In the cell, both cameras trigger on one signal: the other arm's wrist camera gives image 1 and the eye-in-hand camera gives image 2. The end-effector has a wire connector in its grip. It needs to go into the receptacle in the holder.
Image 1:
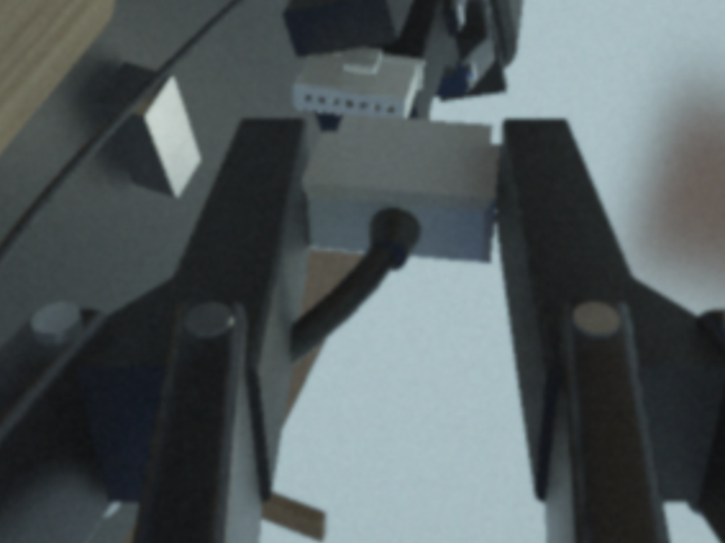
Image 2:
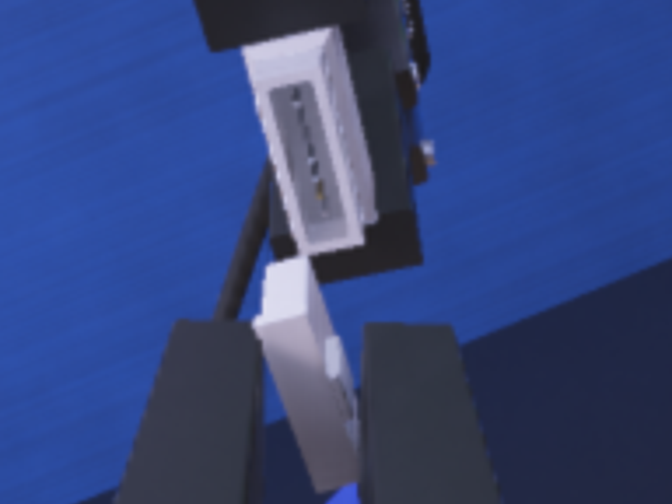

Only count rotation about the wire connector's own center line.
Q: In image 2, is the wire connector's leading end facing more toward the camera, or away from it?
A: away
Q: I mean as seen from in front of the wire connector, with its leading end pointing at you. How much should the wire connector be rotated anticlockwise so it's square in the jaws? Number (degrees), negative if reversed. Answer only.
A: 18
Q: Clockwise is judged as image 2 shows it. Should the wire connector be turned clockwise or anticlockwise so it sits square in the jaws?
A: clockwise
